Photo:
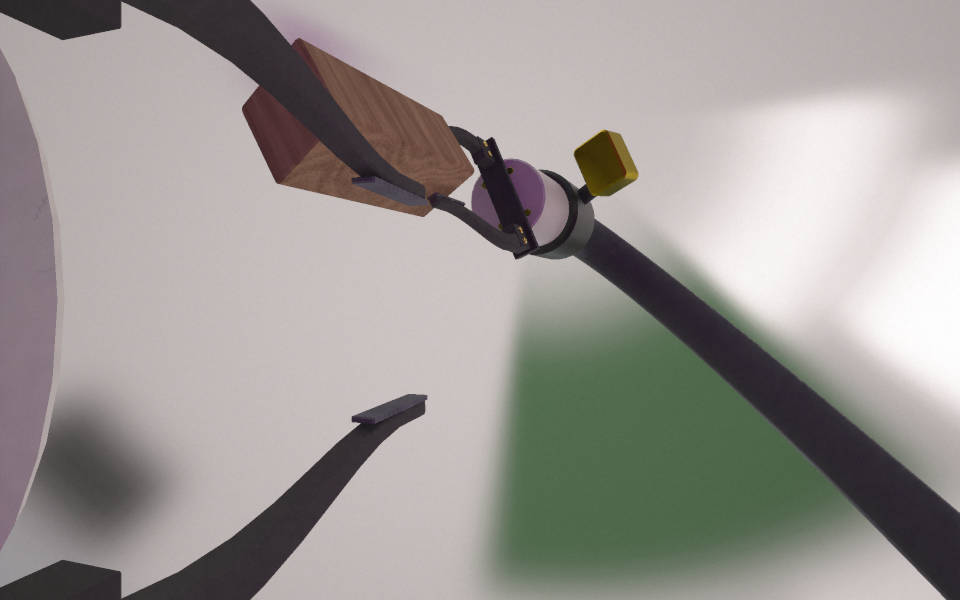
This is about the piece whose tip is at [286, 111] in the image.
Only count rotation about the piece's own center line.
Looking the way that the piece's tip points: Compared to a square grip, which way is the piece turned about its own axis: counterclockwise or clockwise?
clockwise
